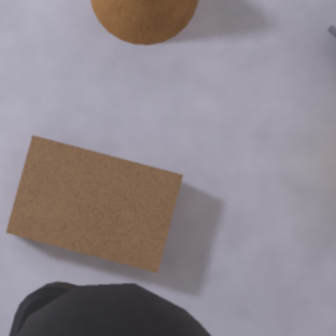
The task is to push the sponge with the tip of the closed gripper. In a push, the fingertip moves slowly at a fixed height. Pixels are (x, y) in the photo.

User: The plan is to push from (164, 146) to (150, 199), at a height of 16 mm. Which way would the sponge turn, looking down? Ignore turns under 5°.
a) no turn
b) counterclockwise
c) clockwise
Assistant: c
